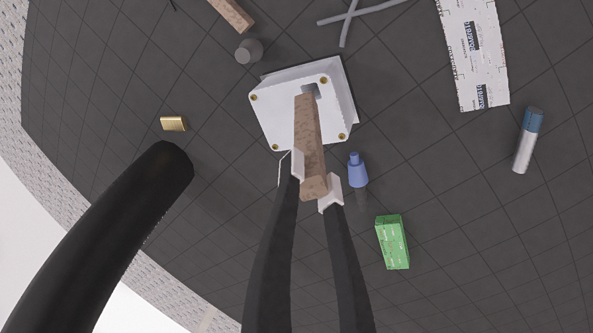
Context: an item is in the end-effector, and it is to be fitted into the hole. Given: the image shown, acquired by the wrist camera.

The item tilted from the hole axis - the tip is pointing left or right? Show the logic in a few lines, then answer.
Tip at [306, 101]
50 mm back along its center line: [308, 138]
If it were straight, that would be at [283, 135]
The difference has a component of 24.2 px right
At about 1.62 px/mm, that's 24.2 / 1.62 = 14.9 mm
Its rear end leans asin(14.9 / 50) = 17° that way, so its tip points left
Answer: left

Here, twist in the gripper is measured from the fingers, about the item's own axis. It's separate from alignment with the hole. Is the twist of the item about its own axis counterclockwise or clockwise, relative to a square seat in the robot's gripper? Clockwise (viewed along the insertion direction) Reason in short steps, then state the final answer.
Across its tip, its midline runs from [297, 104] to [315, 98]
Square in the fingers, that would run from [299, 108] to [312, 94]
So it's rolled about 31° clockwise
Answer: clockwise

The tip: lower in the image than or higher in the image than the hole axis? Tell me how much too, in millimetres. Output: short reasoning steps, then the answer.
Tip at [306, 101], hole at [310, 92]
Gap along the axis ≈ 19.7 mm
Pushed straight in, it lands at [312, 91]
Its miss has a component of 1.0 px up in the image
Scale that way ≈ 1.15 px/mm
Offset = 1.0 / 1.15 = 0.9 mm
Answer: higher, 0.9 mm

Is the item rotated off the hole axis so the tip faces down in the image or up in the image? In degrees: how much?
up, 1 degree
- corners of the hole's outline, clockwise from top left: [299, 86], [316, 82], [322, 98], [305, 102]
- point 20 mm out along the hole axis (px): [303, 102]
